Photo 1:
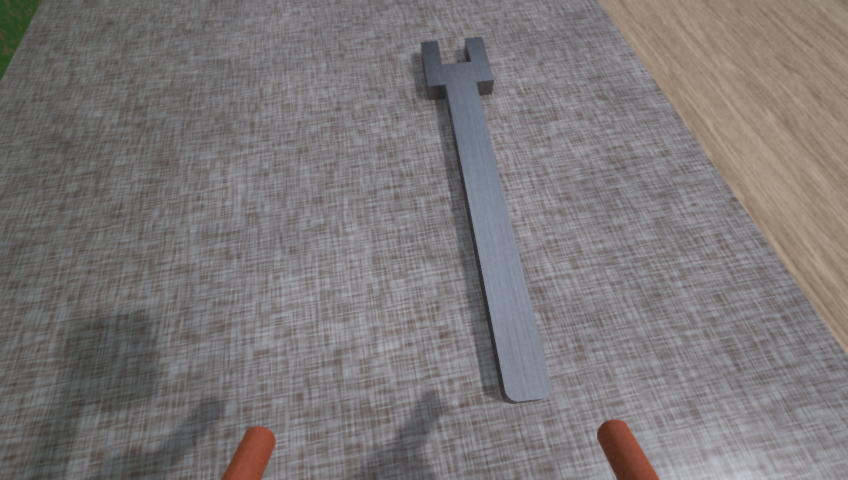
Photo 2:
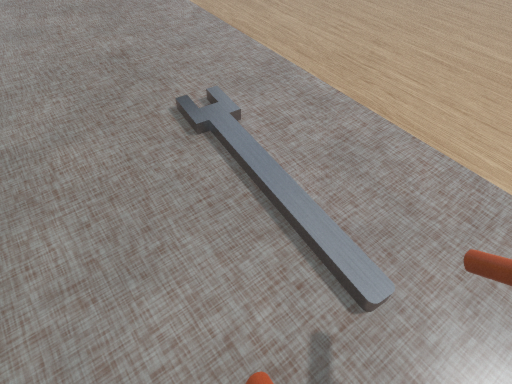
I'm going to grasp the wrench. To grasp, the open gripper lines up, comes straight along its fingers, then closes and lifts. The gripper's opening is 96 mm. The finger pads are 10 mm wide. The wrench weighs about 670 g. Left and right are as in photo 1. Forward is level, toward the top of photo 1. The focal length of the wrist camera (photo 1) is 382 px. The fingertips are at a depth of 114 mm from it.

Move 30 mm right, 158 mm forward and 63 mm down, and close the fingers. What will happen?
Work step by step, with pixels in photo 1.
Open fingertips: (403, 162) and (553, 157)
Their height above the table: 12 mm
Way in: clear.
The fingers overlap it by 8 mm from their tips.
Width at the pads: 21 mm
Once gripped, the pads press on it about 5° from head-on.
Weight: about 670 g
Center of mass: (476, 163)
The pads can hold that.
Answer: It's held firmly, and lifts cleanly.

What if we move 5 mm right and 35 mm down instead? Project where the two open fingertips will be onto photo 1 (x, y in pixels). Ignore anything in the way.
(321, 439) and (574, 434)
